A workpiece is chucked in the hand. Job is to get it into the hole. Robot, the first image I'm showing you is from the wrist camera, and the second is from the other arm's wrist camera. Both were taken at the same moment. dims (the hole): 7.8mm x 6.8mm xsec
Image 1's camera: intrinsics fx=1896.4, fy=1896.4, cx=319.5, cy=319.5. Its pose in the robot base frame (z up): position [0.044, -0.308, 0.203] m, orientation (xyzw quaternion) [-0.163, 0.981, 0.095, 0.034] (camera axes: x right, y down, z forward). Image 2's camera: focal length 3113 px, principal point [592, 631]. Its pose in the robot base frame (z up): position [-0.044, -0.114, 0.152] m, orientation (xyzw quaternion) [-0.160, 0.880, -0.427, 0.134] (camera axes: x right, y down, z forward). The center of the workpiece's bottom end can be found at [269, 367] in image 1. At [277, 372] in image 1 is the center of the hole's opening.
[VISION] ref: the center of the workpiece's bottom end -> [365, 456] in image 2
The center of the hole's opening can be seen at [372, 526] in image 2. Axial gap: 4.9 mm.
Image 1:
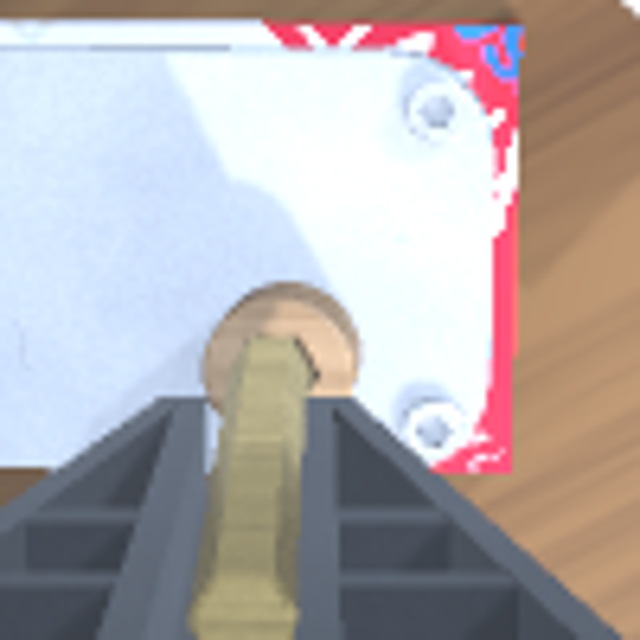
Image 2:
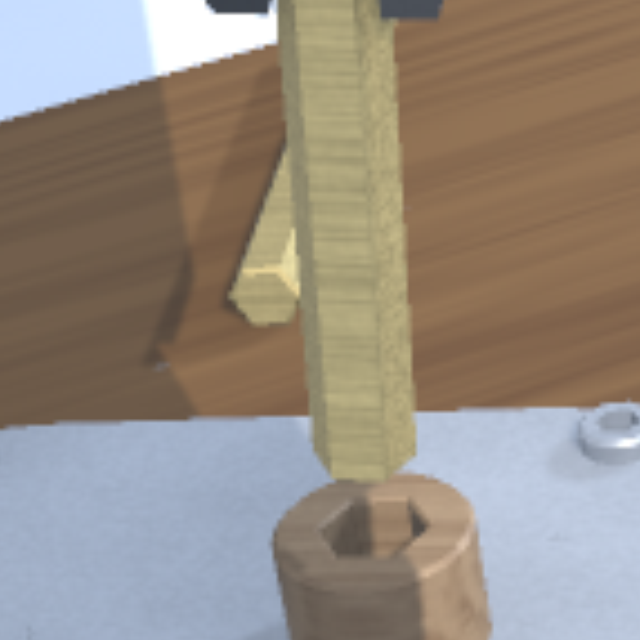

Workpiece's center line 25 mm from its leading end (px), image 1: [261, 449]
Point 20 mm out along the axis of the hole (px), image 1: [248, 420]
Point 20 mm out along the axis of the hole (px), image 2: [329, 281]
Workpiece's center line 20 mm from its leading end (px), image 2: [348, 215]
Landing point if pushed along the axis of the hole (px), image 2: [374, 514]
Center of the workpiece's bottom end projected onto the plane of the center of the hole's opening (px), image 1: [276, 356]
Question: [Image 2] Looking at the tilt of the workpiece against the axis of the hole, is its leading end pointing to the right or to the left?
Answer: Left
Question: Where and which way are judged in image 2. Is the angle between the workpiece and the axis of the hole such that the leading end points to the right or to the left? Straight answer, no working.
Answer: Left
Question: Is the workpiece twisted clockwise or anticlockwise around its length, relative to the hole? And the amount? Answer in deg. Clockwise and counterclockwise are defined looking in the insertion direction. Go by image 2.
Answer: 0 degrees
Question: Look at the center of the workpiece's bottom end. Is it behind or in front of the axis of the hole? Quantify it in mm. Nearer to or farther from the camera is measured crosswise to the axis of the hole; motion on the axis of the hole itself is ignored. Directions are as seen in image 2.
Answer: 1.5 mm behind
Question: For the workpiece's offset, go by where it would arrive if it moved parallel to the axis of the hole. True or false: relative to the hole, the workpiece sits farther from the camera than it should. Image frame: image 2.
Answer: True
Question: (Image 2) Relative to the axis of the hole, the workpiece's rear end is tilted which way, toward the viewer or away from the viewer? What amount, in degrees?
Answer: 5 degrees toward
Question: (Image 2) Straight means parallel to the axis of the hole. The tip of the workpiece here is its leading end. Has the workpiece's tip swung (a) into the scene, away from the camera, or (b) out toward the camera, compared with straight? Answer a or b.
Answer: a
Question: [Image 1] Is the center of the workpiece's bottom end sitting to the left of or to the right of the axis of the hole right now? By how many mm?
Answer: 0.1 mm left
